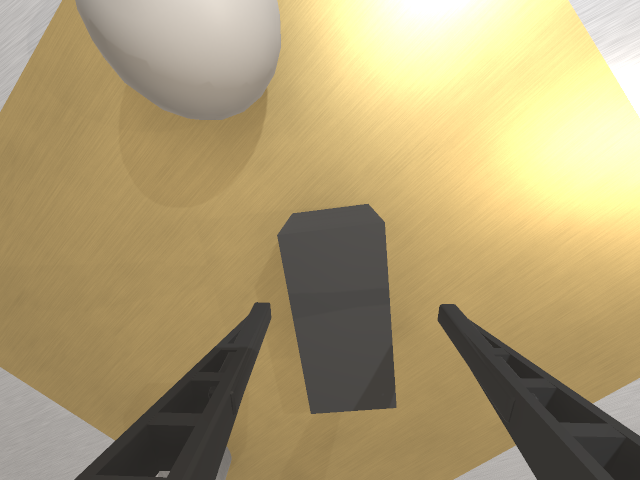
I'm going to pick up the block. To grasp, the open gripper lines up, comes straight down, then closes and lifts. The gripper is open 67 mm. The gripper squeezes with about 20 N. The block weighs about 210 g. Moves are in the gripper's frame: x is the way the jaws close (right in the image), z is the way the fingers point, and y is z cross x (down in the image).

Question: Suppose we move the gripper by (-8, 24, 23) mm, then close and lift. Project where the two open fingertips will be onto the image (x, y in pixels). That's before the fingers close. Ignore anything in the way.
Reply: (268, 326) and (399, 327)

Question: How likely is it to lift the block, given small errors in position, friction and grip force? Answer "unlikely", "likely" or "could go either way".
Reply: likely

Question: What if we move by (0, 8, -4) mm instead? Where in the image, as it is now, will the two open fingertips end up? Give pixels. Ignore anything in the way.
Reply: (270, 334) and (439, 337)

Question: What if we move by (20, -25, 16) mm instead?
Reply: (320, 240) and (477, 240)

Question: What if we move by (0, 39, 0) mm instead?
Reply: (276, 385) and (427, 388)
